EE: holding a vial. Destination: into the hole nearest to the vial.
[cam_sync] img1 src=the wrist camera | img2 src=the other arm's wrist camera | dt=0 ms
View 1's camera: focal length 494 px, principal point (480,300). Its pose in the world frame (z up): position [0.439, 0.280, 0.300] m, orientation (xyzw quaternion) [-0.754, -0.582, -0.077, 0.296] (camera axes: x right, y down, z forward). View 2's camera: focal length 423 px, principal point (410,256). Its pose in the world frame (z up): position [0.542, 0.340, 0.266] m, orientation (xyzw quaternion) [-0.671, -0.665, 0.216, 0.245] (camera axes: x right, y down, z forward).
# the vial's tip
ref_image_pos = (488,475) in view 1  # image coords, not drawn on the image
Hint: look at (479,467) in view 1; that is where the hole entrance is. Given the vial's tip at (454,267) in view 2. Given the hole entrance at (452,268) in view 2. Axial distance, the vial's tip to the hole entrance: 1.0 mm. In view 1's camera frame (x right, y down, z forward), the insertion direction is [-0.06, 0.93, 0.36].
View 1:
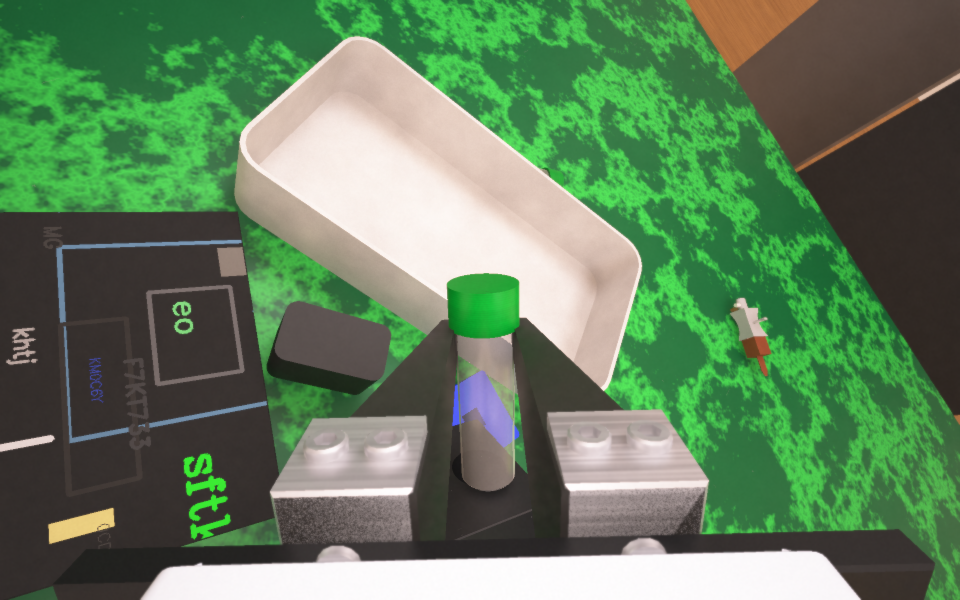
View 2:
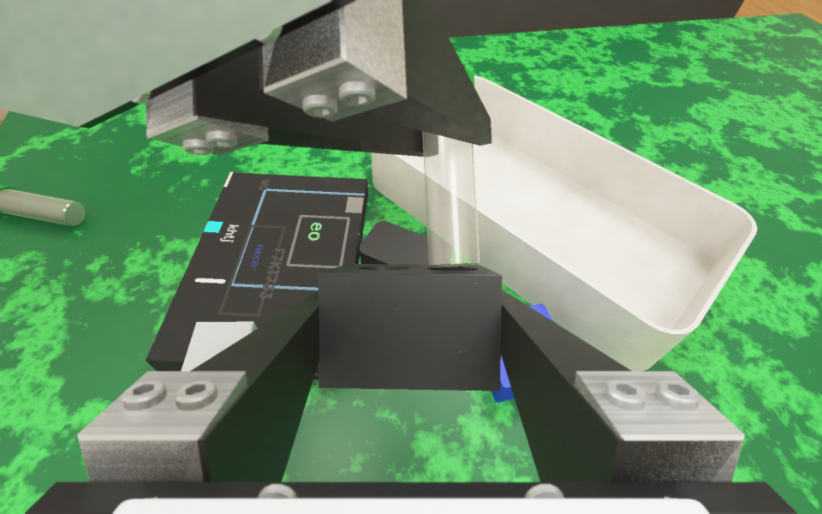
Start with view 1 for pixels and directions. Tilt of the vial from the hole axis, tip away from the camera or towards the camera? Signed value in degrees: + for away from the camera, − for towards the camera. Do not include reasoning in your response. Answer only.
-2.3

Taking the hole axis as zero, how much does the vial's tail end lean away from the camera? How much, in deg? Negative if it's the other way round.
2.3

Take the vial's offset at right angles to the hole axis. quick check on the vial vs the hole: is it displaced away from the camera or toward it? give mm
toward the camera, 4.5 mm

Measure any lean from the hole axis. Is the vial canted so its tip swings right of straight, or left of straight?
Right

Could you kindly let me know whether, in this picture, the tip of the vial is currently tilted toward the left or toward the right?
The tip is tilted toward the right.
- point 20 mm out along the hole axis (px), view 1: (483,416)
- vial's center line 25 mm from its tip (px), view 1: (486,407)
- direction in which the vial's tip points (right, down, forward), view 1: [0.03, 0.95, 0.31]
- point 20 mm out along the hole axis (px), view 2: (453,212)
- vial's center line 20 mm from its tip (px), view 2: (451,209)
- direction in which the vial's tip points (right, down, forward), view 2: [0.05, 1.00, -0.04]
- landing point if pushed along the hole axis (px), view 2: (454,269)
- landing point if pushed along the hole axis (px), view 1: (488,477)

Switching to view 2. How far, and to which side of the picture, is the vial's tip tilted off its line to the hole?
3.7° to the right

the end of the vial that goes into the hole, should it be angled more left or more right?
left
